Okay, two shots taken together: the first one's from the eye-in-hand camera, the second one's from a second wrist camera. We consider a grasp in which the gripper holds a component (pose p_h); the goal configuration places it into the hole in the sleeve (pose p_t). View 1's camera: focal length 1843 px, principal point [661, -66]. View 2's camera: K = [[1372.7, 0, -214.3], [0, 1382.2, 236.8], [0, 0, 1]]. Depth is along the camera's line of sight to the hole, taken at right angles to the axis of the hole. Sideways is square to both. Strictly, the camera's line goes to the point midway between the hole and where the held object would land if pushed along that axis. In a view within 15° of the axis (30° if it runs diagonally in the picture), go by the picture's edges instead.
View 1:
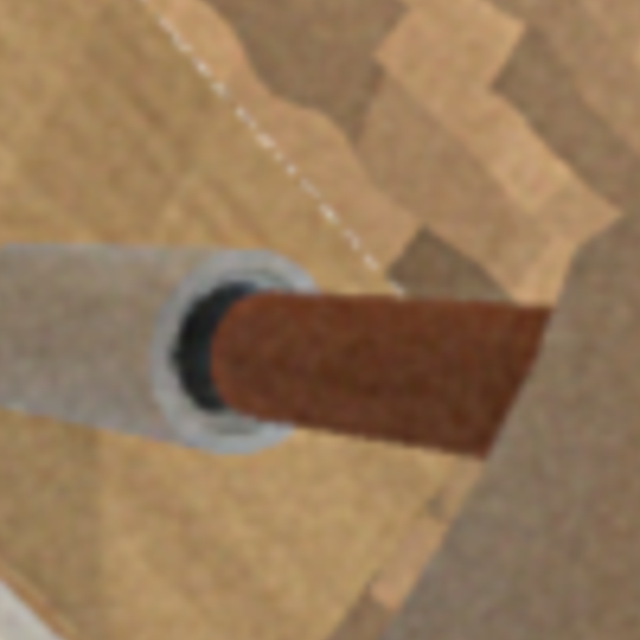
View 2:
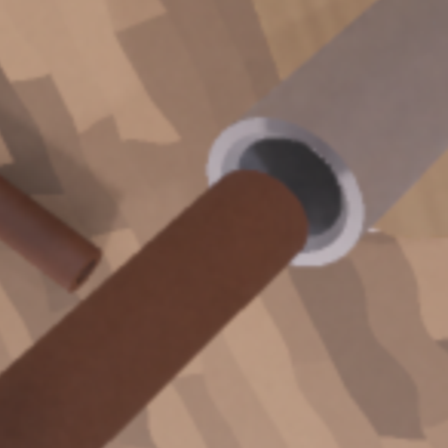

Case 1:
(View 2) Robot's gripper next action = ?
It's lined up and straight, so guide it straight in.
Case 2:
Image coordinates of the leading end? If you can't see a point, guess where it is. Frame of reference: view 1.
[270, 355]
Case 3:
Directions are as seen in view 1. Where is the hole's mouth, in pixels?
[244, 350]
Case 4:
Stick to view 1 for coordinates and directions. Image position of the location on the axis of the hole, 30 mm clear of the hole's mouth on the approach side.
[440, 374]
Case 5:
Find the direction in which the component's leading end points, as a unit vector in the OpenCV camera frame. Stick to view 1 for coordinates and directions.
[-0.64, 0.12, 0.76]
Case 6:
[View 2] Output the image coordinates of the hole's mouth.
[282, 193]
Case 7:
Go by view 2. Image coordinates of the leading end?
[258, 216]
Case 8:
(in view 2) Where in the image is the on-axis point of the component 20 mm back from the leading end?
[142, 325]
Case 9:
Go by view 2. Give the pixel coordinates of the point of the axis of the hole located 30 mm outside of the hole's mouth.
[107, 356]
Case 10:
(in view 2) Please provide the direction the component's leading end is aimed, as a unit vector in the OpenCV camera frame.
[0.70, -0.50, 0.51]
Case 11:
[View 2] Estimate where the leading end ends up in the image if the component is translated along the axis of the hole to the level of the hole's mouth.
[283, 193]
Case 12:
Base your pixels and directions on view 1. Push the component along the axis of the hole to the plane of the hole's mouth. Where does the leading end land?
[243, 351]
